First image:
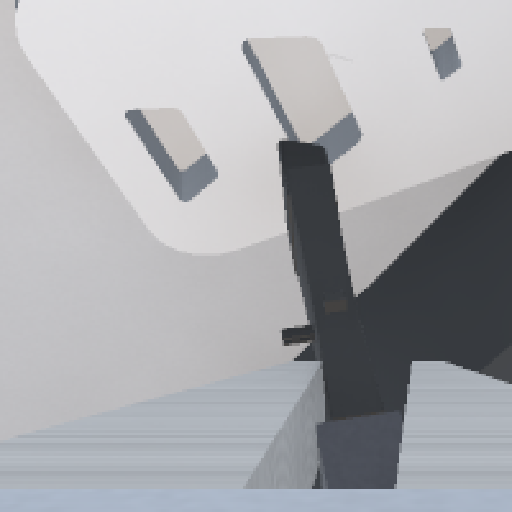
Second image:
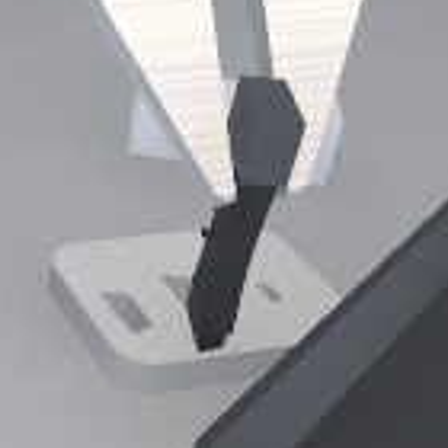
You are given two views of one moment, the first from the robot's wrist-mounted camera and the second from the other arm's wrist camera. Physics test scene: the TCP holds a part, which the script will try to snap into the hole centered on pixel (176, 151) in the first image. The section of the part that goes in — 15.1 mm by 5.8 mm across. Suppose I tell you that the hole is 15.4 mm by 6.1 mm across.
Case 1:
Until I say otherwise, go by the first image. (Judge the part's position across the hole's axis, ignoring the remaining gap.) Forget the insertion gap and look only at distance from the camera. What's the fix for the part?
Move it toward the camera.
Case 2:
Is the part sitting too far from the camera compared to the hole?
Yes
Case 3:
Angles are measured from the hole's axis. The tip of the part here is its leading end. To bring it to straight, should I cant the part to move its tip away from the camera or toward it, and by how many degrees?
Tip away from the camera, 5°
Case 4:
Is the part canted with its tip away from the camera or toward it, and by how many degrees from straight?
Tip toward the camera, 5°
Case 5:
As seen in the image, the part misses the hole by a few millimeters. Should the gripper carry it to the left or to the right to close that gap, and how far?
To the left, 14.9 mm
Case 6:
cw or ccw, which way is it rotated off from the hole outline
cw
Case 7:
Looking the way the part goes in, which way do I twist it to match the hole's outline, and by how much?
Counterclockwise, 17°
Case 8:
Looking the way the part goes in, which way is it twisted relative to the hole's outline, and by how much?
Clockwise, 17°
